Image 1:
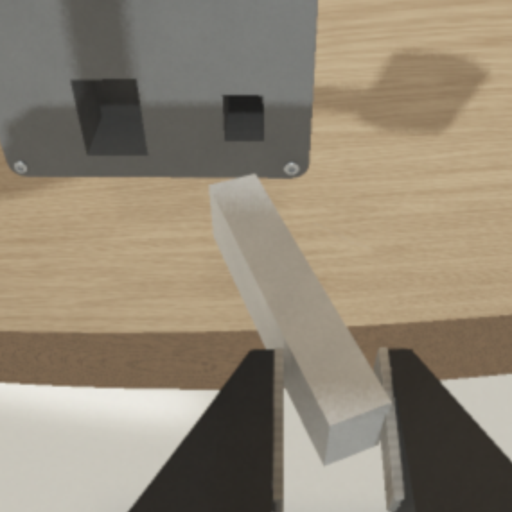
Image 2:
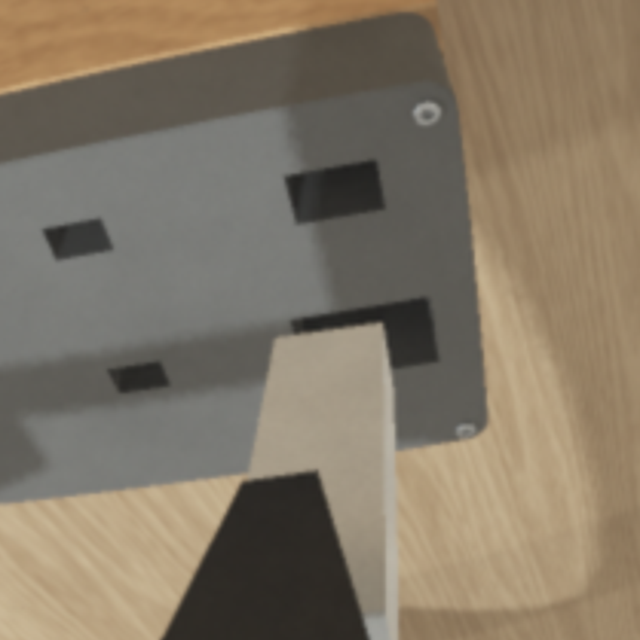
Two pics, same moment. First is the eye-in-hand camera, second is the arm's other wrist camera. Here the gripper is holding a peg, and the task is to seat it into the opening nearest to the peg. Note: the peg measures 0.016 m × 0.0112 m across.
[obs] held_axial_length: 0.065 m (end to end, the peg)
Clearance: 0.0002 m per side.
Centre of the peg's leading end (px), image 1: (233, 205)
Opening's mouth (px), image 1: (243, 118)
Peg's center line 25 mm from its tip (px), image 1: (272, 279)
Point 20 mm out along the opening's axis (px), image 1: (239, 163)
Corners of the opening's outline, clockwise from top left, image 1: (222, 95), (263, 95), (263, 141), (224, 141)
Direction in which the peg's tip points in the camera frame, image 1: [-0.38, -0.61, 0.70]
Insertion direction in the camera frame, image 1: [0.00, -0.68, 0.73]
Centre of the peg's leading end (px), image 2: (334, 363)
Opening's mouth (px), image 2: (335, 192)
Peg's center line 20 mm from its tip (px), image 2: (329, 431)
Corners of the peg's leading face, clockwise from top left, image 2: (275, 338), (382, 322), (393, 389), (288, 403)
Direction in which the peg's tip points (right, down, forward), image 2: [0.12, -0.37, 0.92]
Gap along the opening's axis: 39.6 mm
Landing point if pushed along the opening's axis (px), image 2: (317, 197)
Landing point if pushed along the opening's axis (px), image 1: (242, 109)
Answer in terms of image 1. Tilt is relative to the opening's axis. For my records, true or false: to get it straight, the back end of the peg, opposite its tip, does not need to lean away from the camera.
False
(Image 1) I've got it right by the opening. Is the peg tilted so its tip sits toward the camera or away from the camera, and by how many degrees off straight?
Tip away from the camera, 4.7°
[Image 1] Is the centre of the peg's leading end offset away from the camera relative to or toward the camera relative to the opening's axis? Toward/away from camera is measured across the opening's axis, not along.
Toward
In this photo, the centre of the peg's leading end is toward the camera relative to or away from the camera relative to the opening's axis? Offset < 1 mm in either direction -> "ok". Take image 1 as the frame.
Toward
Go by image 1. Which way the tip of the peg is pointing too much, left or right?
It points too much to the left.
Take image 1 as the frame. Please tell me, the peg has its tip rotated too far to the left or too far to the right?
Too far to the left.
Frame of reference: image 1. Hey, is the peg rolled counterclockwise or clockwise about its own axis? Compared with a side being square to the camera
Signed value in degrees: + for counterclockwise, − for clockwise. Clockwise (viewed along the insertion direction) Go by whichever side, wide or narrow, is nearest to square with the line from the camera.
-17.7
